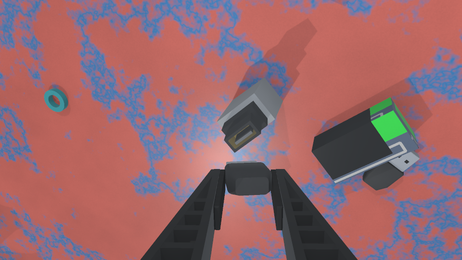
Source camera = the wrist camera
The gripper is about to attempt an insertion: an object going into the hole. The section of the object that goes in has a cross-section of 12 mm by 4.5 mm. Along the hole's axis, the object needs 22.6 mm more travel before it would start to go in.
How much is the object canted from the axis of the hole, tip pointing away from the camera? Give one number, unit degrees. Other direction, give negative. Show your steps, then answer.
Tip at (241, 166)
30 mm back along its center line: (252, 186)
If it were straight, that would be at (234, 206)
The difference has a component of 20.9 px closer to the camera
At about 2.8 px/mm, that's 20.9 / 2.8 = 7.5 mm
Its back end leans asin(7.5 / 30) = 14° that way, so its tip points farther from the camera
=> 14
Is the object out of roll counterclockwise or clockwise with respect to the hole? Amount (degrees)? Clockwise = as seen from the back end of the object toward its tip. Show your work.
Across its tip, its midline runs from (226, 167) to (256, 166)
Matched to the hole, that would run from (229, 176) to (253, 157)
So it's rolled about 38° clockwise
=> 38° clockwise
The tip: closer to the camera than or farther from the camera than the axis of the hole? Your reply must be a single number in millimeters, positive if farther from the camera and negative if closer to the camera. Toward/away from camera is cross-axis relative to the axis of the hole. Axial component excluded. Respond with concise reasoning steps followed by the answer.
Tip at (241, 166), hole at (242, 137)
Gap along the axis ≈ 22.6 mm
Pushed straight in, it lands at (245, 146)
Its miss has a component of 8.3 px farther from the camera
Scale that way ≈ 2.06 px/mm
Offset = 8.3 / 2.06 = 4.0 mm
=> 4.0
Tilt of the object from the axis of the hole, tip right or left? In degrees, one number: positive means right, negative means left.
-8
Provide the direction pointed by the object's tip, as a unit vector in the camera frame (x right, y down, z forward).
[-0.08, -0.10, 0.99]
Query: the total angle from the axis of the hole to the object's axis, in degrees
17
